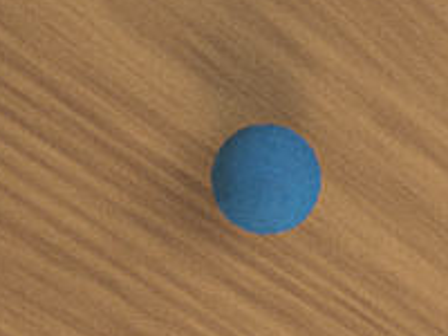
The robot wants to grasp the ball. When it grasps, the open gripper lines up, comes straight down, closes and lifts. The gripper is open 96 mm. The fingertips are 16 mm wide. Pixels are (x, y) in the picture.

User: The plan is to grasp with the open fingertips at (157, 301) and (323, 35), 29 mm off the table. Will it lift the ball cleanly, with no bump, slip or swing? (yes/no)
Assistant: no
